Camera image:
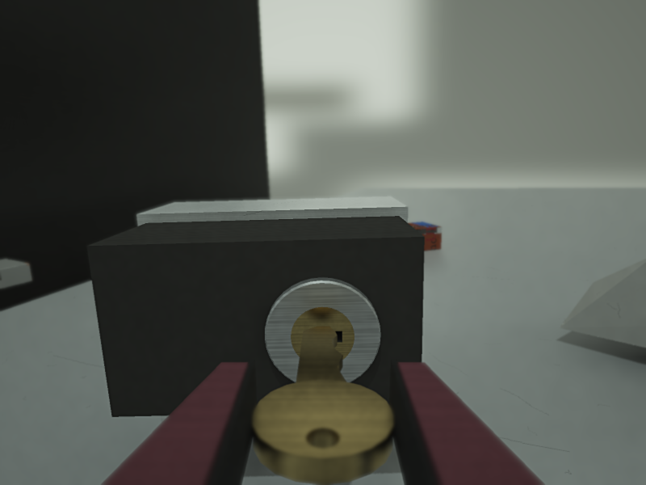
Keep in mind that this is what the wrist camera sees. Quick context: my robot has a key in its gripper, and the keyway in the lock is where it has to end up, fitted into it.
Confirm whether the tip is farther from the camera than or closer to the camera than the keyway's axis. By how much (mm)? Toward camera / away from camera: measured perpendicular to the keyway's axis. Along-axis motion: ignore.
3 mm closer

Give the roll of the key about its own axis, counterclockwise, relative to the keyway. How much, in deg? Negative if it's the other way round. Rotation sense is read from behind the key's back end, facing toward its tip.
-2

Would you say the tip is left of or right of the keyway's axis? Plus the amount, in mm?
0 mm

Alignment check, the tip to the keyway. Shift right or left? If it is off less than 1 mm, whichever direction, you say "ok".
ok

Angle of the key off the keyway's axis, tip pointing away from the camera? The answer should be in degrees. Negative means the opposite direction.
+4

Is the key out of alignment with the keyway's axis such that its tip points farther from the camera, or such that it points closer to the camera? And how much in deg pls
4° farther
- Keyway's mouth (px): (322,337)
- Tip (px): (323,330)
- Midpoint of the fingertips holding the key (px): (323,389)
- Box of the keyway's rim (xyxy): [302, 330, 342, 343]
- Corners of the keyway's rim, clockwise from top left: (302,331), (342,330), (342,342), (303,343)
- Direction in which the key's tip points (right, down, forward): [0.00, -0.14, 0.99]
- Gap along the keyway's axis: 4 mm
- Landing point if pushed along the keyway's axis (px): (323,322)
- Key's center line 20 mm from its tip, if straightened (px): (323,381)
